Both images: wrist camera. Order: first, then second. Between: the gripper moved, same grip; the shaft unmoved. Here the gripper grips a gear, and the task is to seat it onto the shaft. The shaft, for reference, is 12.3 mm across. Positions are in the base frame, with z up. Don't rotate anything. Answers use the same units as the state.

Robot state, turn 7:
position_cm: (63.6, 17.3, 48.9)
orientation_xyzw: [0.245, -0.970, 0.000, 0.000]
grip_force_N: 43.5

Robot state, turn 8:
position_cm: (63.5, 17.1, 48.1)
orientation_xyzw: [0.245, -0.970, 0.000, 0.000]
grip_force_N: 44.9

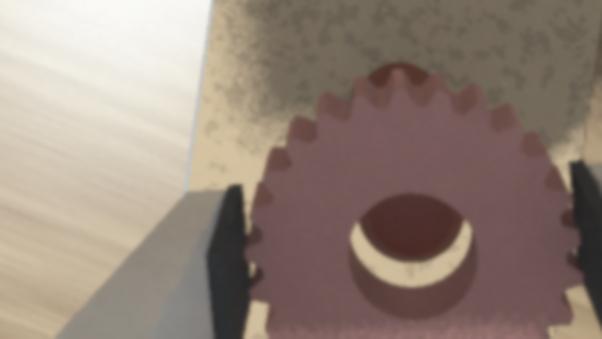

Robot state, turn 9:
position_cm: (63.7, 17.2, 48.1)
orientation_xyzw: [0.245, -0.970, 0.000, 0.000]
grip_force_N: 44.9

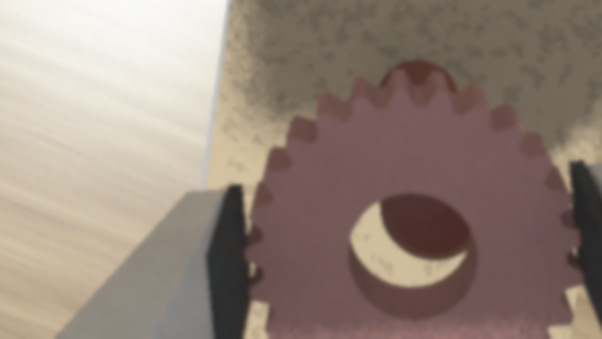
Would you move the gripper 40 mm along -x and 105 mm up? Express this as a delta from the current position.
(-4.0, 0.0, 10.5)
